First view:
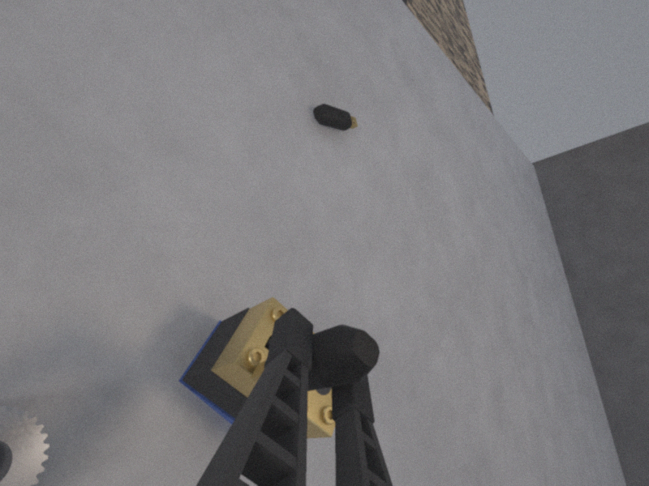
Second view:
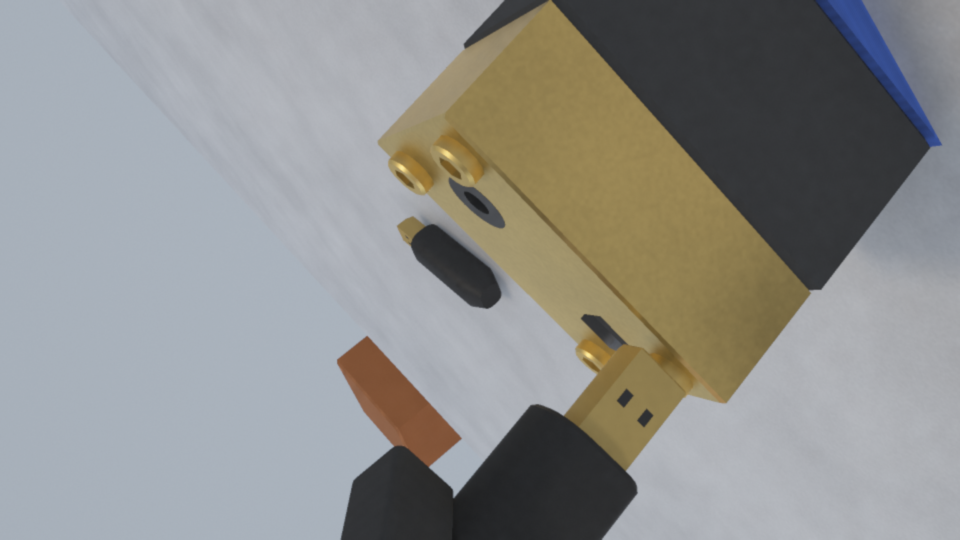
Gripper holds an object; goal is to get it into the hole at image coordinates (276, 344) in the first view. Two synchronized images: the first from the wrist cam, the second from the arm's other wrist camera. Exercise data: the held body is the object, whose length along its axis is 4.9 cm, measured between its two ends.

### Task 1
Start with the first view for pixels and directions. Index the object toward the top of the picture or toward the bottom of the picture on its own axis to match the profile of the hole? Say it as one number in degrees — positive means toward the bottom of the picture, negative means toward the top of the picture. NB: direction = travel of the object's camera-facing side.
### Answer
1
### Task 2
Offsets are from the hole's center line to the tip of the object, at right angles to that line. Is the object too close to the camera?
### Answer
Yes.
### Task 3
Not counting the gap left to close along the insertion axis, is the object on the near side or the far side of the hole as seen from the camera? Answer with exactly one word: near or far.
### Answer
near
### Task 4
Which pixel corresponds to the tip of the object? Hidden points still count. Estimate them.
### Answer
(263, 375)
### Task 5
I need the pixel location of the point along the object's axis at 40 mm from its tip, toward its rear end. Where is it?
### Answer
(342, 354)
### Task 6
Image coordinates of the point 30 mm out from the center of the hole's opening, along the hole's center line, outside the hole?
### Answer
(329, 326)
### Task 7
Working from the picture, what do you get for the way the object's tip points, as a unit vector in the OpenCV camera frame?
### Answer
[-0.64, 0.38, 0.66]
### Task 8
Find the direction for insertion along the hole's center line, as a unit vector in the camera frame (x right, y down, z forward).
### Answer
[-0.64, 0.38, 0.66]
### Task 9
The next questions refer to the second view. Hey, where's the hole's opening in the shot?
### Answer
(607, 335)
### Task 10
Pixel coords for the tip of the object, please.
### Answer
(649, 366)
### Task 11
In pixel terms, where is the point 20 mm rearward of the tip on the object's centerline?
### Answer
(542, 499)
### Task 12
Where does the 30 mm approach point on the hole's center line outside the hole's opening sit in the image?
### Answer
(459, 516)
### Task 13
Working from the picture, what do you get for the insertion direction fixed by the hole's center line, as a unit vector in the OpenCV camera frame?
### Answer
[0.64, -0.73, 0.22]
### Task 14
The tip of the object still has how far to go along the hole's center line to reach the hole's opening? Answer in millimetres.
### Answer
3 mm
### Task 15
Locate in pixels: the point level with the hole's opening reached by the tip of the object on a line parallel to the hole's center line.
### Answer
(664, 347)
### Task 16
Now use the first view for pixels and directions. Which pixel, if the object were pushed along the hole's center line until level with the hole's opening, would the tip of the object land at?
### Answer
(259, 376)
